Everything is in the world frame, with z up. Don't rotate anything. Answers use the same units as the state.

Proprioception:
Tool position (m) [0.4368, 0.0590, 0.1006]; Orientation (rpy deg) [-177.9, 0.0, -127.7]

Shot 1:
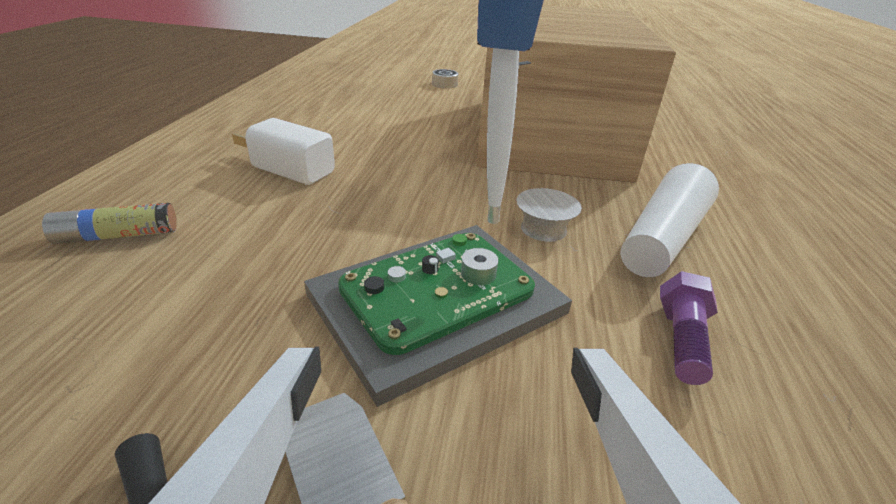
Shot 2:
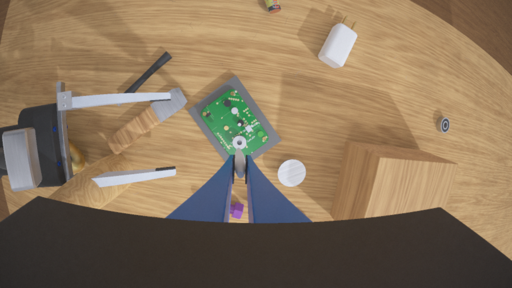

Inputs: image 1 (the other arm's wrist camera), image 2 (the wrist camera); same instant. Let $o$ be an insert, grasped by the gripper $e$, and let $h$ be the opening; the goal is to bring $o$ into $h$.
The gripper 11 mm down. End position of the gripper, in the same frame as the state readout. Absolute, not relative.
[0.4368, 0.0590, 0.0896]
